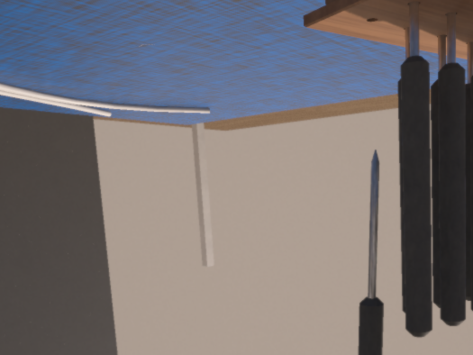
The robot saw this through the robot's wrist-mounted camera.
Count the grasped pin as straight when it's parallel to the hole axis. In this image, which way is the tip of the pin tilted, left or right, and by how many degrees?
Right, 3 degrees
